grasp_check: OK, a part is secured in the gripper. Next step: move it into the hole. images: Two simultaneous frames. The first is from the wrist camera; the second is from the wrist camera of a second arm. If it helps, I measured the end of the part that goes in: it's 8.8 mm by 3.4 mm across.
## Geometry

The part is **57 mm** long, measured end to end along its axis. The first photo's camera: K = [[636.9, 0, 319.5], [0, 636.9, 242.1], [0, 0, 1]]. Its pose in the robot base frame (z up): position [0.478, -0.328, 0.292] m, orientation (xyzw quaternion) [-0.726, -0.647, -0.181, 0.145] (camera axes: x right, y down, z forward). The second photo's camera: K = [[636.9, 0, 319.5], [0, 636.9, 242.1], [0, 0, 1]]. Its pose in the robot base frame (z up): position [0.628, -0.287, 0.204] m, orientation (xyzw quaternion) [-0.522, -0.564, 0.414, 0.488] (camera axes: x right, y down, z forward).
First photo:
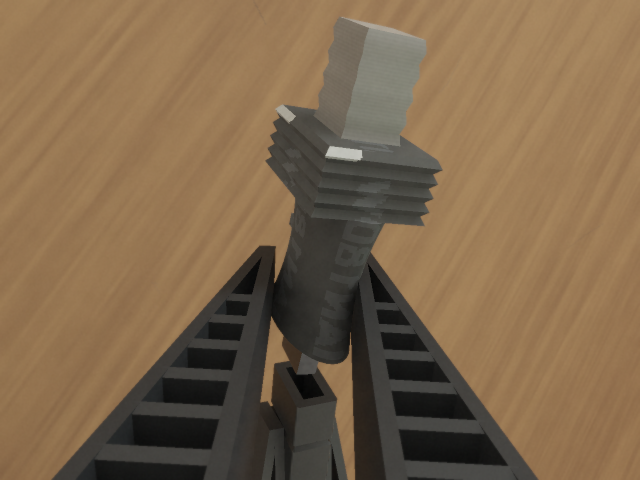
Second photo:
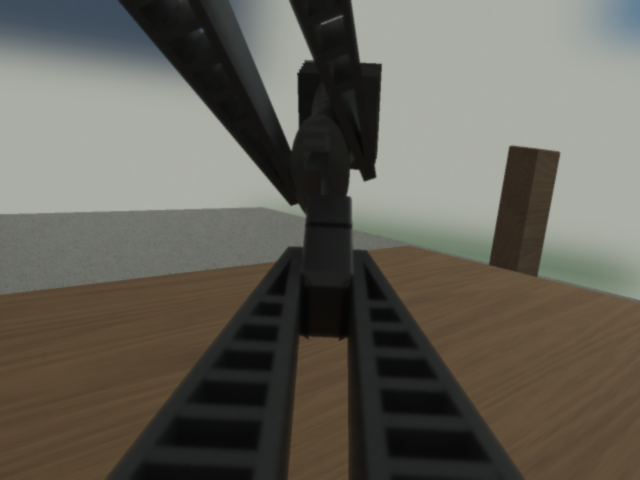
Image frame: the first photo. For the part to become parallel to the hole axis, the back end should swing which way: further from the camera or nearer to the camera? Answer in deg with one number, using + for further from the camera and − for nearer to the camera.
-3.2
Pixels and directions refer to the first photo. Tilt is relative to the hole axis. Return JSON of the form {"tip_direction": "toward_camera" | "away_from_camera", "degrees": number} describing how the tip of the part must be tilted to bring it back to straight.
{"tip_direction": "away_from_camera", "degrees": 3.2}
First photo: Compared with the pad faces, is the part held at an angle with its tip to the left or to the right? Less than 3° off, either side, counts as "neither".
Left
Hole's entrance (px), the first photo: [304, 381]
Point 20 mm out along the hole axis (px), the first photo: [314, 288]
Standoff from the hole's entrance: 7.6 mm
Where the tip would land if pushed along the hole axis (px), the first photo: [294, 394]
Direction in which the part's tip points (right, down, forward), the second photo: [-0.17, 0.56, -0.81]
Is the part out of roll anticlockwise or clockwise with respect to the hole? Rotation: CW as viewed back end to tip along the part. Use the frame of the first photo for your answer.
Clockwise
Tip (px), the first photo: [297, 359]
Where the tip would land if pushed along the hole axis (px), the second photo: [311, 211]
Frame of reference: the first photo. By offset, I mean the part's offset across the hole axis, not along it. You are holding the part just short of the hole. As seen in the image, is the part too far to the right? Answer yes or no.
No
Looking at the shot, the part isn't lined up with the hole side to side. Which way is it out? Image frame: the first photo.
Left
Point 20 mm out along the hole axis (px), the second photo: [330, 174]
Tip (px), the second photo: [313, 190]
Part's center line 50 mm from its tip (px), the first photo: [369, 74]
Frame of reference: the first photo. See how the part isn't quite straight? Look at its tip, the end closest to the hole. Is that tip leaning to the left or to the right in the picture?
Left
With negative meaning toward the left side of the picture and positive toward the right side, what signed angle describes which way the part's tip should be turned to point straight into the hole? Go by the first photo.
+7.2°
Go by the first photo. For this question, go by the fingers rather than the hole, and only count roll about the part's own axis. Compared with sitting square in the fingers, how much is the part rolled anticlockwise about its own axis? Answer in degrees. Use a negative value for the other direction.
20.8
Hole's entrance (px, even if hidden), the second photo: [328, 226]
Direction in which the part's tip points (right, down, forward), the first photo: [-0.22, 0.90, 0.38]
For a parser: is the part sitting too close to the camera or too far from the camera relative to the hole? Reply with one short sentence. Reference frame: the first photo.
It is too close to the camera.
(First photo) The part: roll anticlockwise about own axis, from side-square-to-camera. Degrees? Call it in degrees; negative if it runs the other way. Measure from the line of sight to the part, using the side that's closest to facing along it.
26.3
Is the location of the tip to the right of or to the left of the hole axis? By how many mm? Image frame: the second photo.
Left, 3.2 mm
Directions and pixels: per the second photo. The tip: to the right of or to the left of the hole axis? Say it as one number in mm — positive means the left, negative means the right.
3.2
